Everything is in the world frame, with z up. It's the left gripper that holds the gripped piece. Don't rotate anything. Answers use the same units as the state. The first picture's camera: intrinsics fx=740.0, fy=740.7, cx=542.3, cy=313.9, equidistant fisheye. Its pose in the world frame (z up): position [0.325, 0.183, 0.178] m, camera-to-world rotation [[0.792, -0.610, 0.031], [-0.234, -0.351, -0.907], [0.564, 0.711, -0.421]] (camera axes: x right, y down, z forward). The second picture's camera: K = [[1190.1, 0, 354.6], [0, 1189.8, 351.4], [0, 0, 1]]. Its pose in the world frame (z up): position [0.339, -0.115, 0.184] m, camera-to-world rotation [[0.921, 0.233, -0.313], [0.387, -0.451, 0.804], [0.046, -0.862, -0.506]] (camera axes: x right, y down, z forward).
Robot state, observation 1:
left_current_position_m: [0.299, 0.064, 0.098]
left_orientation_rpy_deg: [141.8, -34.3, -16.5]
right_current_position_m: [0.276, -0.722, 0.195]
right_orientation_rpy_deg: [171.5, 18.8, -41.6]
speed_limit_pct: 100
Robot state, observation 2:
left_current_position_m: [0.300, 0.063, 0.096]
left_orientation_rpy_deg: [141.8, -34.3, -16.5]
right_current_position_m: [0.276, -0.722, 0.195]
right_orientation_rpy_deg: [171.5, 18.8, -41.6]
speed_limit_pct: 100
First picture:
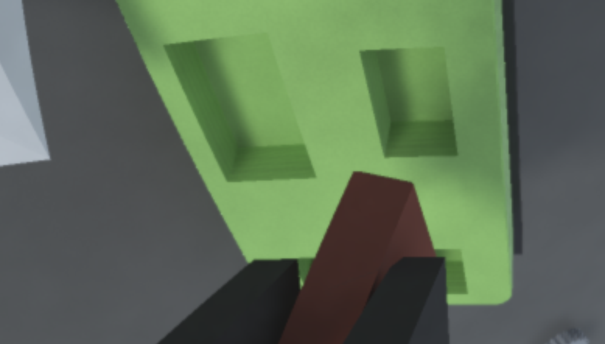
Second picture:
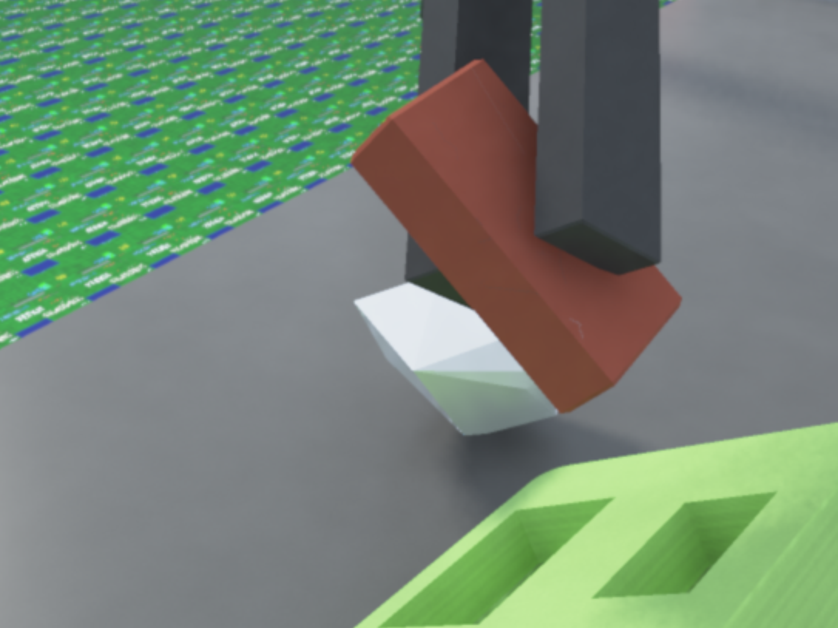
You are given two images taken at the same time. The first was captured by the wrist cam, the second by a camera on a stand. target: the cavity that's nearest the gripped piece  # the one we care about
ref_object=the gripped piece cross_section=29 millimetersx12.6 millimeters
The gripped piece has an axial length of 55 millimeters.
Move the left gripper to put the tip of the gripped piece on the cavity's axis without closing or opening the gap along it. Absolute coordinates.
[0.298, 0.061, 0.095]
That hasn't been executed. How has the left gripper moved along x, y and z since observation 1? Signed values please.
[0.001, -0.001, -0.002]
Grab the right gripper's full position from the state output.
[0.276, -0.722, 0.195]
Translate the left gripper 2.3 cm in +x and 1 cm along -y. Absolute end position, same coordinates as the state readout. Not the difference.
[0.323, 0.053, 0.096]
